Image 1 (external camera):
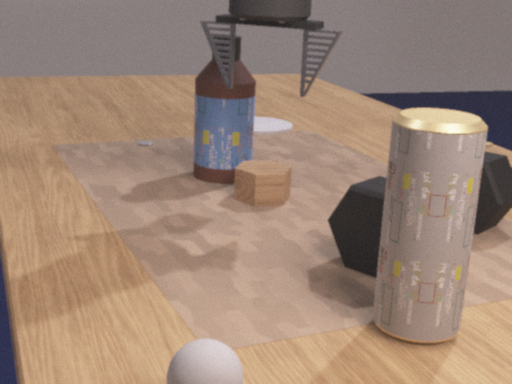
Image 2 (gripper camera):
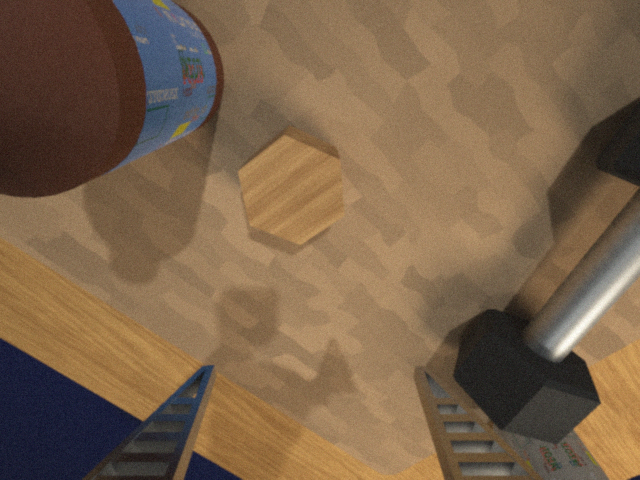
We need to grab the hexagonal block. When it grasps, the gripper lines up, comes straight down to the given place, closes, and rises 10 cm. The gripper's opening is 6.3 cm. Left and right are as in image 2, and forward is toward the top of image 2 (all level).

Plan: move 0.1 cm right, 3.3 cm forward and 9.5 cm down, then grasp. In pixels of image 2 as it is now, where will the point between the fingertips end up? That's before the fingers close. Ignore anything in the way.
(317, 183)

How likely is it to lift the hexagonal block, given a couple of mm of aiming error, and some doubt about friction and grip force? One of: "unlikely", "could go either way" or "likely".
unlikely
